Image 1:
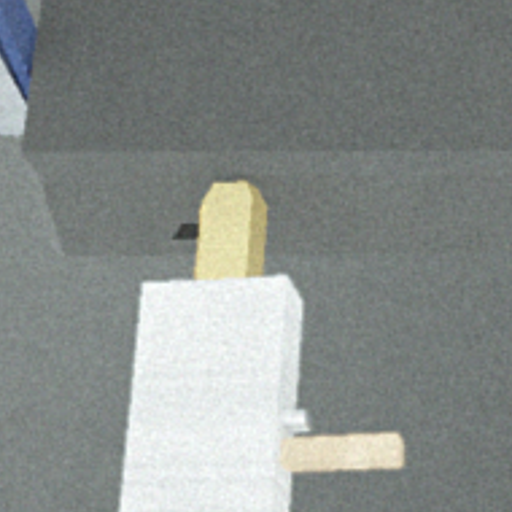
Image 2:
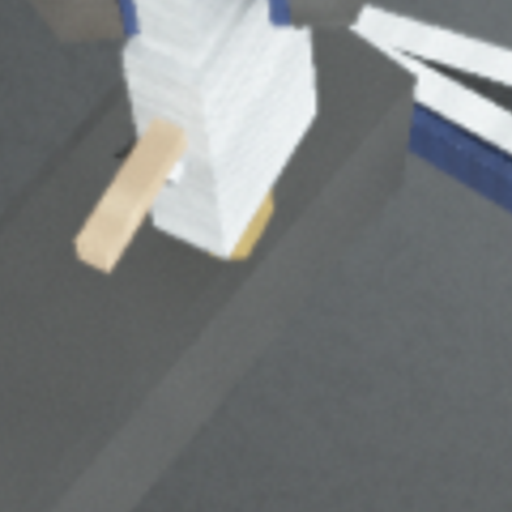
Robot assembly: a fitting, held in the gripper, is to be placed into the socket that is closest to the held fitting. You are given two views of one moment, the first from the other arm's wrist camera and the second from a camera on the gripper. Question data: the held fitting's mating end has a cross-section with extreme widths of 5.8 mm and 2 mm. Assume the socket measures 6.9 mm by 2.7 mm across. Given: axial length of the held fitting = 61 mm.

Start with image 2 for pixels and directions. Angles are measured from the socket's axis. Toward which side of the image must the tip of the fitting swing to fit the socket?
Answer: Left

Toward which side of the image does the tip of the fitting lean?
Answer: Right

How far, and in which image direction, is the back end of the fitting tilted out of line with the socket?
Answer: 4.6° to the left

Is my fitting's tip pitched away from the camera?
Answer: No.

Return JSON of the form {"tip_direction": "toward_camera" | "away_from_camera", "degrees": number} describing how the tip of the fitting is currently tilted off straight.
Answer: {"tip_direction": "toward_camera", "degrees": 5.6}

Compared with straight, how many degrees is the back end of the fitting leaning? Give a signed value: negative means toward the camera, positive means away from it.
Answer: +5.6°

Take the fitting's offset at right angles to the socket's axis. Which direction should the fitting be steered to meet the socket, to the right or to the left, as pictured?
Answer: It should be steered to the left.

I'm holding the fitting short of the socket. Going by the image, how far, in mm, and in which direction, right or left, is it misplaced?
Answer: 6 mm, right

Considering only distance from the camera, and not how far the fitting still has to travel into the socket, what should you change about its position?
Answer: Move it farther from the camera

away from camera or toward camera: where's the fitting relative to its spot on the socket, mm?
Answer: toward camera, 8 mm

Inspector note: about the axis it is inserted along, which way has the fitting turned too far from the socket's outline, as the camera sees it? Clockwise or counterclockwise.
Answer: counterclockwise

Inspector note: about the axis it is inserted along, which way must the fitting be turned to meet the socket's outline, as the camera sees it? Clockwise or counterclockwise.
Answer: clockwise

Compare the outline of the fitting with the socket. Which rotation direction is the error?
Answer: Counterclockwise
